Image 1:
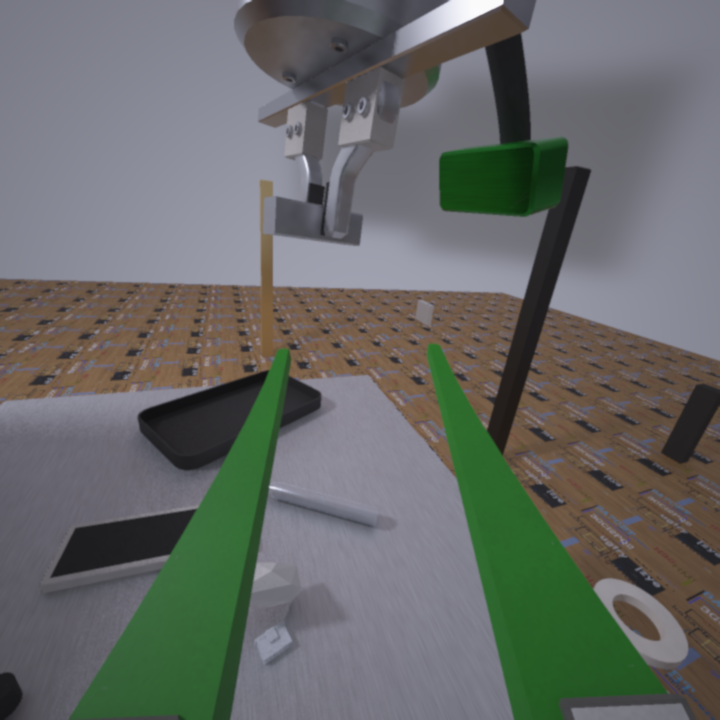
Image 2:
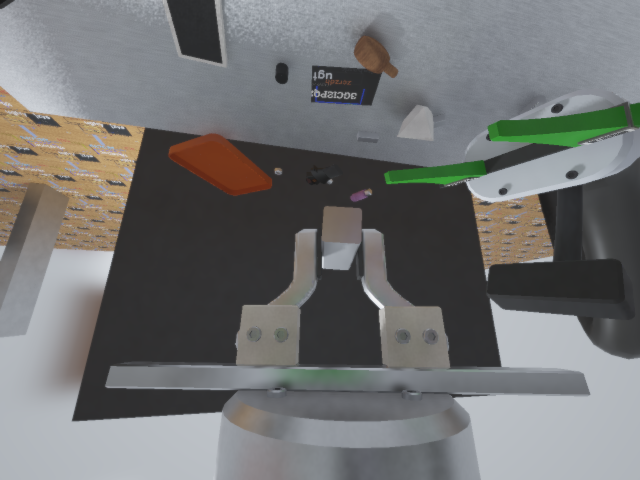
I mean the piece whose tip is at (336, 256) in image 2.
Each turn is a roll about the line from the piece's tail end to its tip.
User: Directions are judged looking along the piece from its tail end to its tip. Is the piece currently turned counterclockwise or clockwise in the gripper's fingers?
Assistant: clockwise
